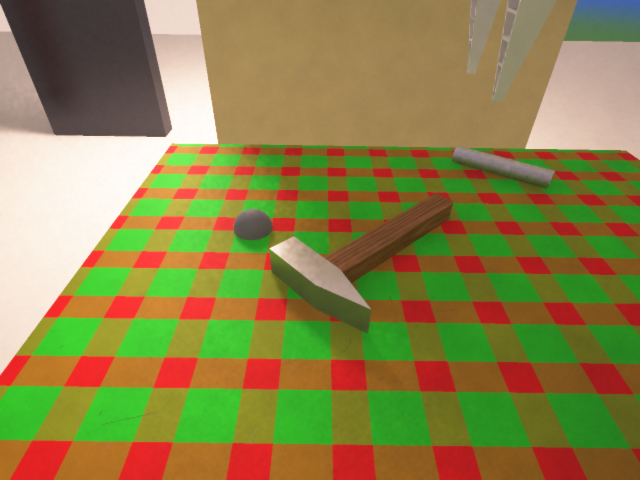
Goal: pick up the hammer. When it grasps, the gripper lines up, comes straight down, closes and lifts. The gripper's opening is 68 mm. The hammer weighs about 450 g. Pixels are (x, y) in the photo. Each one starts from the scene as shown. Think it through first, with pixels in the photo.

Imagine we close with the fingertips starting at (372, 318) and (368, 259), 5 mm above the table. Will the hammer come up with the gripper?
Way in: a finger hits the hammer at (366, 247).
Answer: No

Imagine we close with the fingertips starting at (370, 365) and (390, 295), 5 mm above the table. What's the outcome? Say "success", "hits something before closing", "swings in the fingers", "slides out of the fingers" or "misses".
Way in: clear.
Between the pads: nothing. They close 5 mm to the side of it.
Answer: misses
